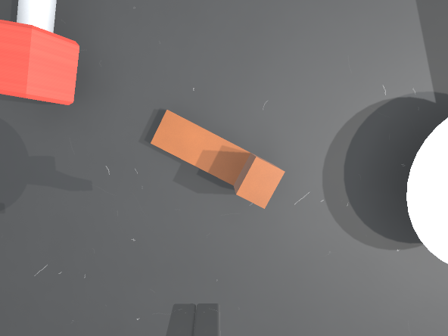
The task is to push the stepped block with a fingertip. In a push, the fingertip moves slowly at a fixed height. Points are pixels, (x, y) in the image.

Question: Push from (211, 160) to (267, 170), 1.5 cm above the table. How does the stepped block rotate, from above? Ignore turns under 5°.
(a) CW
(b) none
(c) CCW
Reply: b
